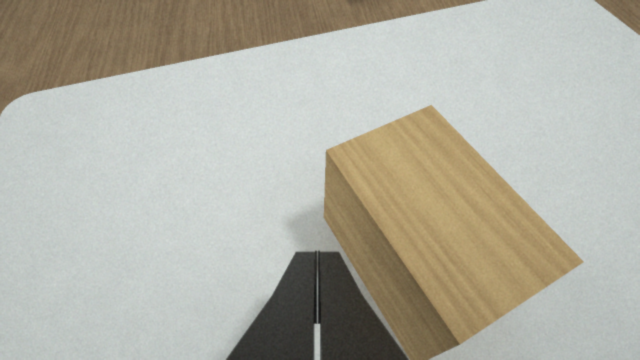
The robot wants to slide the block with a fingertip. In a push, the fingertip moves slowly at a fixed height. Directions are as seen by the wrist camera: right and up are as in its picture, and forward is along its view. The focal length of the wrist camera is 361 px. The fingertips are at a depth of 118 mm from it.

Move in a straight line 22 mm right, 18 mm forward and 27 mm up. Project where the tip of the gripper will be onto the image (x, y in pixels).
[377, 184]

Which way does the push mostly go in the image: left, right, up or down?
up

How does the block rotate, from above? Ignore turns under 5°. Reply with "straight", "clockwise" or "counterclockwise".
clockwise

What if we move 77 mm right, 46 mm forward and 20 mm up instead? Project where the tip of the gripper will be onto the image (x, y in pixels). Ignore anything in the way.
[487, 198]

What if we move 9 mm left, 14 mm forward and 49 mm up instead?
[291, 125]

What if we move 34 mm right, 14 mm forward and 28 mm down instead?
[410, 334]

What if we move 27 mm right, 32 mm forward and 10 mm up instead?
[382, 226]
